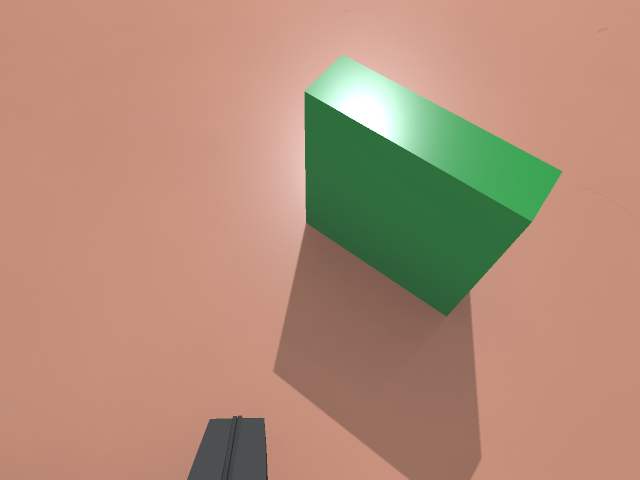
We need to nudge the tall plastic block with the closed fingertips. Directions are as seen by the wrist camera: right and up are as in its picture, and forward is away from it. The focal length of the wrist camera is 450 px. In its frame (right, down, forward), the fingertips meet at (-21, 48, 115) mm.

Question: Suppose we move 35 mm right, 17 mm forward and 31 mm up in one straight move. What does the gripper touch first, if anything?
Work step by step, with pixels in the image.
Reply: Path of the gripper's tip: (239, 430) to (368, 301)
Height above the table: 16 mm to 16 mm
Nothing is in the way.
Answer: Nothing

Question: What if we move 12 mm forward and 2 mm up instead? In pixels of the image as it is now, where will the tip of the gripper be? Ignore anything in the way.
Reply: (246, 403)

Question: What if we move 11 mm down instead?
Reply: (239, 473)

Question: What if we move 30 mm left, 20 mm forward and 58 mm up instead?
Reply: (150, 207)

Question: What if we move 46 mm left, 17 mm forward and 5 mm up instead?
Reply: (93, 388)
